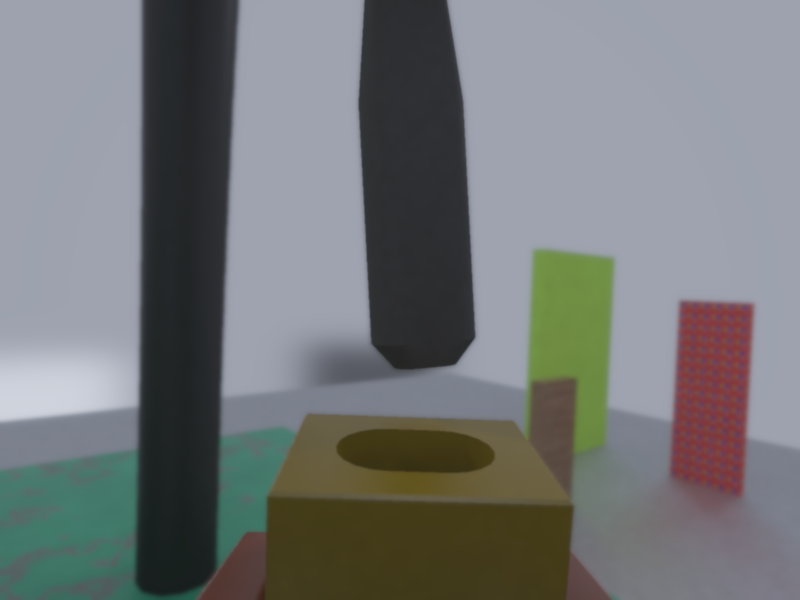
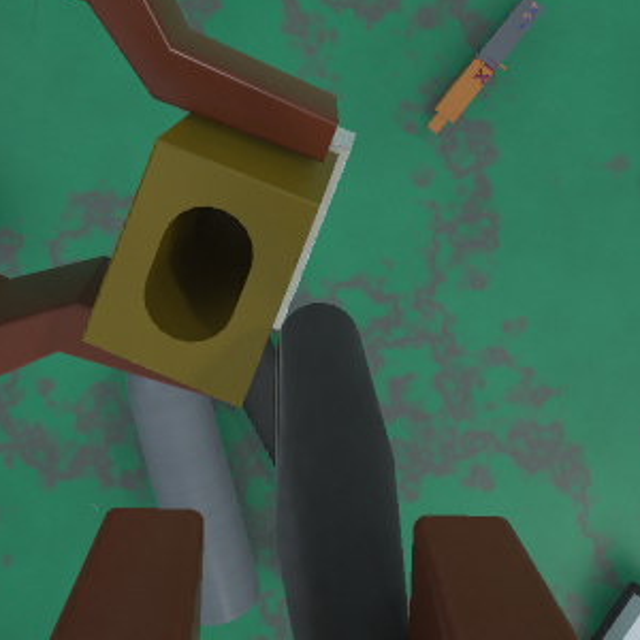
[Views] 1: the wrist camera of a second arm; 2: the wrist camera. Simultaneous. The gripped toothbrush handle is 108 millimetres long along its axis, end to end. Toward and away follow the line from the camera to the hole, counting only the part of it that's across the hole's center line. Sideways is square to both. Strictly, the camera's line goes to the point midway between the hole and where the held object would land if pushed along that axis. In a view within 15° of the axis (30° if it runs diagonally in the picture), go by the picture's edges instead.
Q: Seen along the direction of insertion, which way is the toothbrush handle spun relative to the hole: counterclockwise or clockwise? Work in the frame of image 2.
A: It's spun counterclockwise.
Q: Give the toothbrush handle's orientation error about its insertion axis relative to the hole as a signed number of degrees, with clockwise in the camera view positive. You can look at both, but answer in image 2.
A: -16°
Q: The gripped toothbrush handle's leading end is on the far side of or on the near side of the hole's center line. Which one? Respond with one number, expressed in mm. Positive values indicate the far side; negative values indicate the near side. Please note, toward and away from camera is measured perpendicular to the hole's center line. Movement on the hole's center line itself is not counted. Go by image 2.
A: 1.5
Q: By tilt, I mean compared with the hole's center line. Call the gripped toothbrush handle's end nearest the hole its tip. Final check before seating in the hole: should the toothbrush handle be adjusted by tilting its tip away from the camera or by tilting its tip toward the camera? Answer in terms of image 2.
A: It should be adjusted by tilting its tip 6° toward the camera.
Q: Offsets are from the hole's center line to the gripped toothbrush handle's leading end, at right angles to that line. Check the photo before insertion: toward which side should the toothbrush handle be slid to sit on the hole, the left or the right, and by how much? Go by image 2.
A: The left, 18.7 mm
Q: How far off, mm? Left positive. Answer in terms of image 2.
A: -18.7 mm
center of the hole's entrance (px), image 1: [415, 448]
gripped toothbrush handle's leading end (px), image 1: [425, 365]
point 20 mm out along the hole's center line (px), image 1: [423, 285]
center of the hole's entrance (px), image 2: [198, 274]
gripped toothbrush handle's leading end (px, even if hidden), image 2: [315, 358]
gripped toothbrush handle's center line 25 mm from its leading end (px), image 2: [326, 435]
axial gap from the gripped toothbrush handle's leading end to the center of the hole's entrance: 5.9 mm
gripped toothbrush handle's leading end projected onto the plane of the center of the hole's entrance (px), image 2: [319, 342]
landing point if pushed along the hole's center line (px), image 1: [423, 402]
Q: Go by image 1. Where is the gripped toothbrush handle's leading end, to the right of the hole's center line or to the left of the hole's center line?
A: right
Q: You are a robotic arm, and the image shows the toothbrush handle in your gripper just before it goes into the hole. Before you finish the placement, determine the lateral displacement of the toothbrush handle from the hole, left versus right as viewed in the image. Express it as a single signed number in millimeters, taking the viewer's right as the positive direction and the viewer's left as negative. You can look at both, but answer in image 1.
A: +0.7 mm
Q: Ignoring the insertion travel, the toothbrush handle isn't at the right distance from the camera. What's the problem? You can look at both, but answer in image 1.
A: It's too far from the camera.
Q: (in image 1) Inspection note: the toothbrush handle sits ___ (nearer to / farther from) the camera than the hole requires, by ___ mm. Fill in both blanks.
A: Farther from, 18.8 mm
